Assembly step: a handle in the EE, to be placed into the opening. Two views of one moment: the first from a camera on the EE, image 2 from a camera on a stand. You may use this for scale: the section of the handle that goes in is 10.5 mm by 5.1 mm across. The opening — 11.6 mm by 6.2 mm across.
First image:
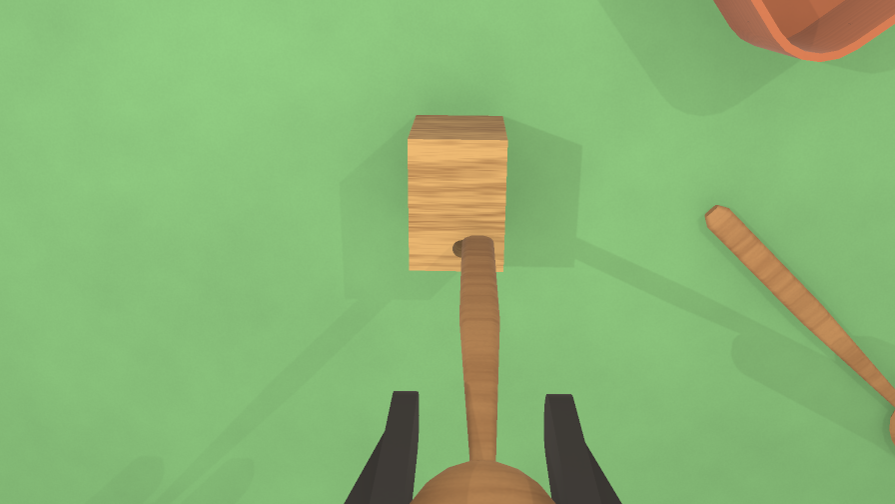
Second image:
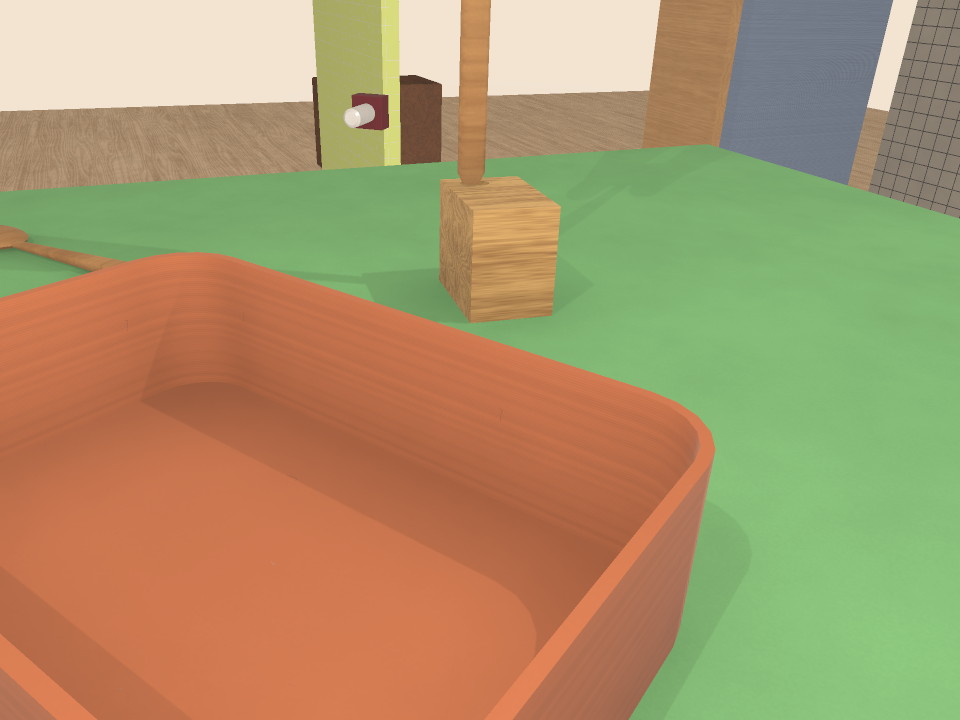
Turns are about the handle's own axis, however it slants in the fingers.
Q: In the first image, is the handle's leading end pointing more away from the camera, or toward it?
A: Away
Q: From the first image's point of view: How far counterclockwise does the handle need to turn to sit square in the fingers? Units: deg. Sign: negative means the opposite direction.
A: 0
